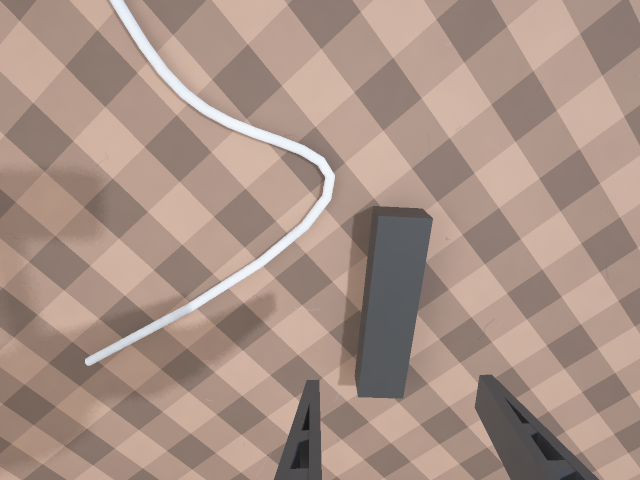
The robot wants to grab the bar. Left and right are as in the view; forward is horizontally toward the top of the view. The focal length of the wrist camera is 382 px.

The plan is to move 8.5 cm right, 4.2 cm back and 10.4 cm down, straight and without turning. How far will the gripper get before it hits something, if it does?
All the way

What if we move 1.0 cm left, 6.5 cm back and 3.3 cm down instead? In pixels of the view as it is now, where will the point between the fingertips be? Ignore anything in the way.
[351, 455]

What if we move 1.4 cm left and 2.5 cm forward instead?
[358, 326]

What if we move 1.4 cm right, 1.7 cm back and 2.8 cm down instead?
[416, 375]

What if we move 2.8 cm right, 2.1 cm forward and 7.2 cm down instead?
[427, 249]

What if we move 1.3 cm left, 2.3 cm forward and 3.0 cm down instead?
[350, 286]

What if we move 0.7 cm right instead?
[421, 393]
